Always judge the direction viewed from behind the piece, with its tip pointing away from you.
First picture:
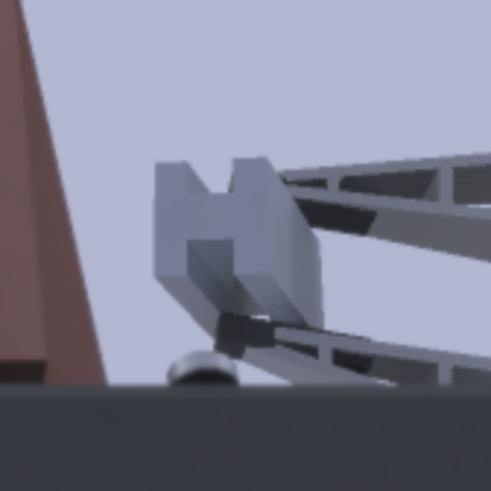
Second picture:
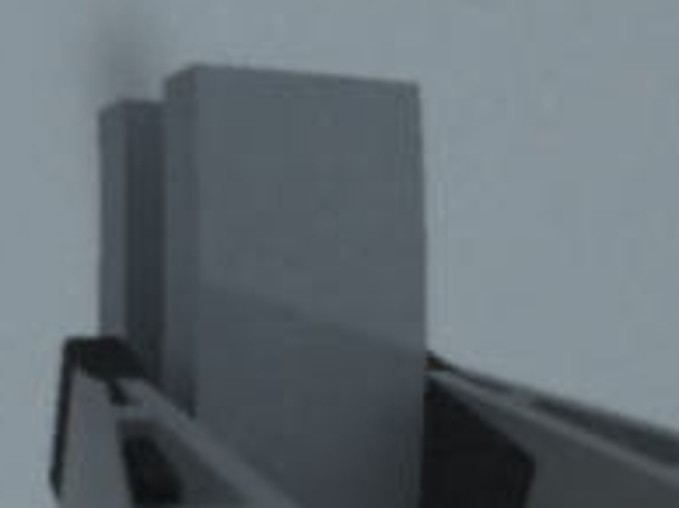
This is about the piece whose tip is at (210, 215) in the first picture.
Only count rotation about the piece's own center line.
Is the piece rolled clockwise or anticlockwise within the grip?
clockwise
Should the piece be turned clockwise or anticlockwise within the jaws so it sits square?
anticlockwise
